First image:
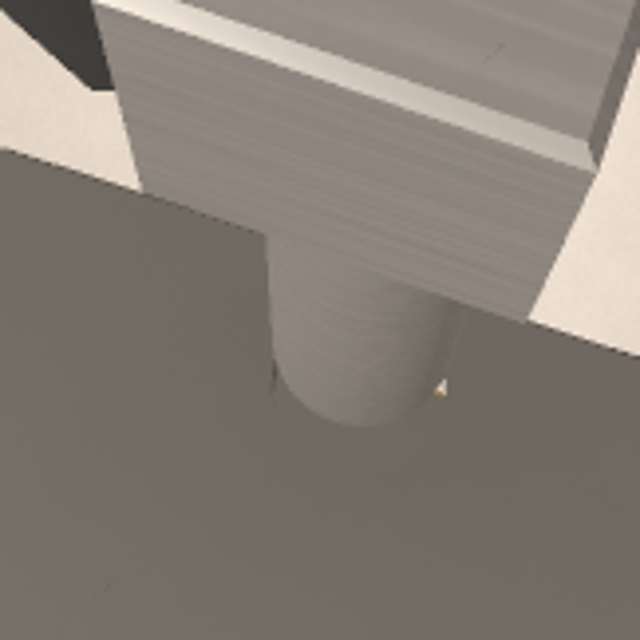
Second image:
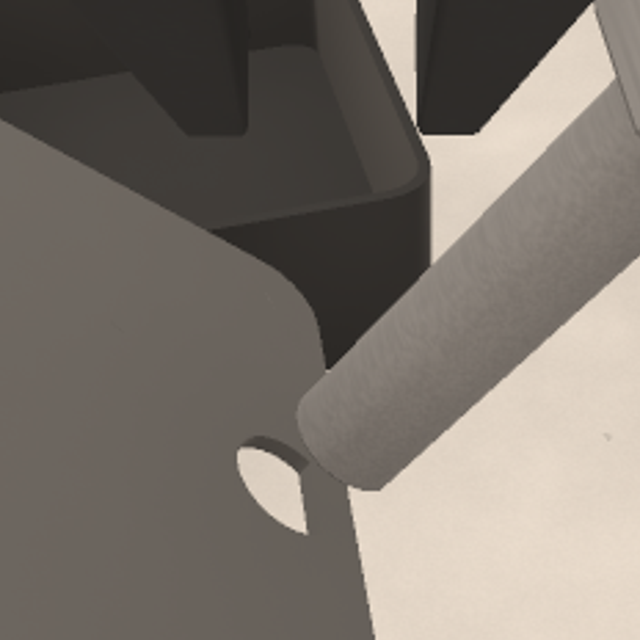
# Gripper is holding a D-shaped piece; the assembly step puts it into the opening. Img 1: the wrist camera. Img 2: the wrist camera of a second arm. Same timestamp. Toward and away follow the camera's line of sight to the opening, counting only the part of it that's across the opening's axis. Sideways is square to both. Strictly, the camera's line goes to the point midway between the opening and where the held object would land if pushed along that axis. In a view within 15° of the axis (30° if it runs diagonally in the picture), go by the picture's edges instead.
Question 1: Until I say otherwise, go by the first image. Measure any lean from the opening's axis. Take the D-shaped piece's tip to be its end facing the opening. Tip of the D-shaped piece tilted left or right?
Left
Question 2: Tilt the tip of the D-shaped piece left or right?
Right
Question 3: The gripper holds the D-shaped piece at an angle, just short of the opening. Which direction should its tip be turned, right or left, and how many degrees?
Right, 3.3 degrees
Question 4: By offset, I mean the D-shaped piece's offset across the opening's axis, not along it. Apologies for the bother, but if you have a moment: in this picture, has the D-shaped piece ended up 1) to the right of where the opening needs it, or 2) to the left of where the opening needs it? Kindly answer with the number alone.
1
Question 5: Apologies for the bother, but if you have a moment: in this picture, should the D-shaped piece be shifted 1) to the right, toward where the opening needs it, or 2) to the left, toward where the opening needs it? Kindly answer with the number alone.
2
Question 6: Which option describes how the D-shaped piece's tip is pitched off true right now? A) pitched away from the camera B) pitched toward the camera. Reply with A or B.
A
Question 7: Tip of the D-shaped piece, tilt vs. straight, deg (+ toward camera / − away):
-4.5°
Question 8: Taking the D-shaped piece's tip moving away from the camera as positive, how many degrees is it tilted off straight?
4.5°
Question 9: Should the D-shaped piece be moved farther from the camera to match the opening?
No
